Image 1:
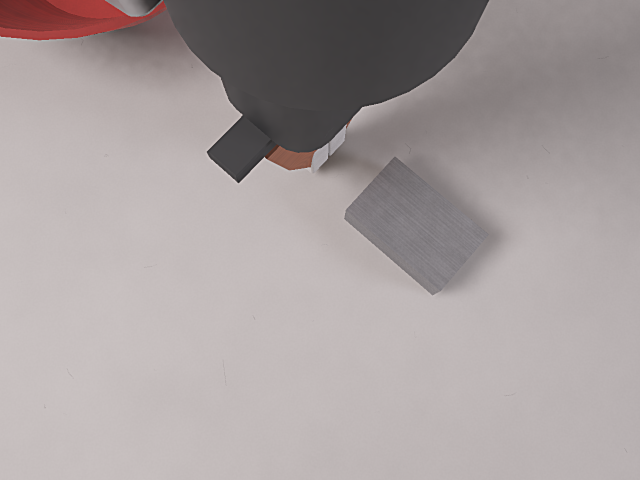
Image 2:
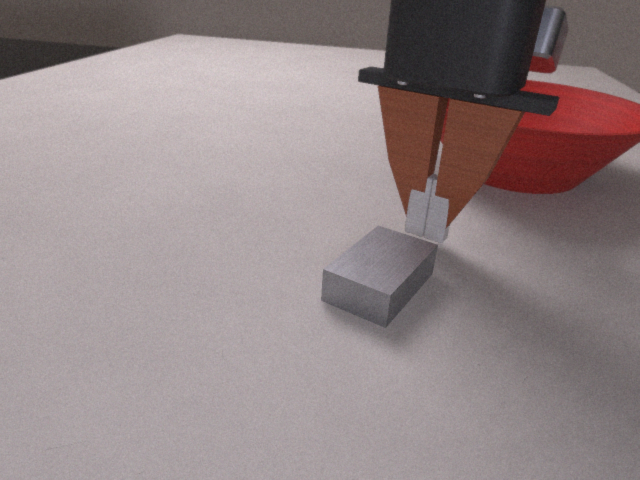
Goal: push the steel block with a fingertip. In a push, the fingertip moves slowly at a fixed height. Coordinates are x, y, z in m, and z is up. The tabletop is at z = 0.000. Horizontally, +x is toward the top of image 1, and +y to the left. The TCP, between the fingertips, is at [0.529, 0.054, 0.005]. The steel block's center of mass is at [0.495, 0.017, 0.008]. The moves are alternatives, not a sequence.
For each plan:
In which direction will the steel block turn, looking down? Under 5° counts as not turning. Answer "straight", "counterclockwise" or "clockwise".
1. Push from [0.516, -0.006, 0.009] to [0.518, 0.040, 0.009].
counterclockwise
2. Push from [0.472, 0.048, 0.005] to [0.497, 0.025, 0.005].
clockwise
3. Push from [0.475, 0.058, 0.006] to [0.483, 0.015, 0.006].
counterclockwise
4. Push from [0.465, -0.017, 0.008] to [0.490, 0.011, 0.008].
straight
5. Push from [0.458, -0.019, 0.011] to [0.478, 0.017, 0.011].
clockwise
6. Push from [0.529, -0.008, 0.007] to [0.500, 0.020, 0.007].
counterclockwise
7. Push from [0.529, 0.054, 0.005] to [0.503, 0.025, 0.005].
straight
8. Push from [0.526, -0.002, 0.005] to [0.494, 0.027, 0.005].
counterclockwise
